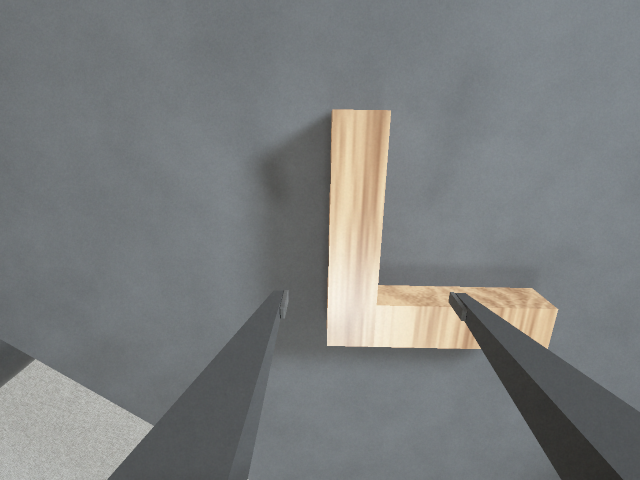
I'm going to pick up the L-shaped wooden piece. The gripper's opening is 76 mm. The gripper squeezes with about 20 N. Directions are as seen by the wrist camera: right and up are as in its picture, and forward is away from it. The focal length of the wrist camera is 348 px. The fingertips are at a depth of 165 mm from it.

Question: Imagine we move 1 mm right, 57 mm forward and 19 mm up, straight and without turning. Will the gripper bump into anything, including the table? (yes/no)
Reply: yes

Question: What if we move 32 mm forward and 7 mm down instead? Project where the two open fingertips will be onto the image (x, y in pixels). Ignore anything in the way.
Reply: (293, 298) and (427, 299)

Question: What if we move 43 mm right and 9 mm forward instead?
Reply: (374, 291) and (526, 293)

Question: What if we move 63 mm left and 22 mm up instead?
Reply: (157, 247) and (316, 249)

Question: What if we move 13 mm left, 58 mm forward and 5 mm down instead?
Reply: (276, 288) and (395, 289)

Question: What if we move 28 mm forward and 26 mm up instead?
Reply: (293, 240) and (430, 241)

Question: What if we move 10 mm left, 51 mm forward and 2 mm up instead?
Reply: (280, 279) and (402, 280)

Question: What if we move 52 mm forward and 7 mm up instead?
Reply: (296, 270) and (417, 272)

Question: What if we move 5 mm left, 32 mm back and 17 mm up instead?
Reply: (268, 264) and (466, 266)
